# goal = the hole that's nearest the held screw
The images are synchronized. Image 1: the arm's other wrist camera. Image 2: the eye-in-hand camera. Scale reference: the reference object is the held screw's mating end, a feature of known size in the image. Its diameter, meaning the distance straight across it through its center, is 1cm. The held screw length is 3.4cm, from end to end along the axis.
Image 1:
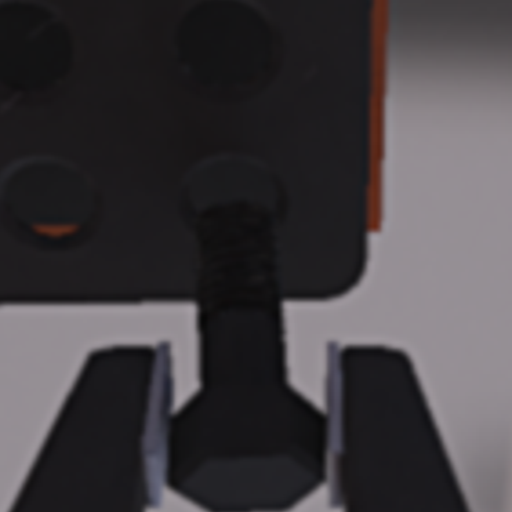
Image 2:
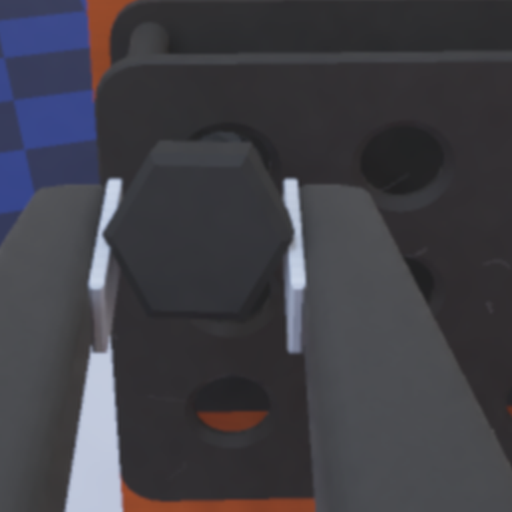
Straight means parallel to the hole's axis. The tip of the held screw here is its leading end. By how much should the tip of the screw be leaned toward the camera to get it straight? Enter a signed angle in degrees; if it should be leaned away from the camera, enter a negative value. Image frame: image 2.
20°
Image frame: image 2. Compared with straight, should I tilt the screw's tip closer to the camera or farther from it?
Closer to the camera.
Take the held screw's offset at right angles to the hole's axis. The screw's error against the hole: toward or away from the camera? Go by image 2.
Toward
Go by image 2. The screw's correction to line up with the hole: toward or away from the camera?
Away
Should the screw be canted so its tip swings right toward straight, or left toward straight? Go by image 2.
Left
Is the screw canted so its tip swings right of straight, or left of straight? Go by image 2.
Right
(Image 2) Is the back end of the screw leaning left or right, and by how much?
Left, 4°
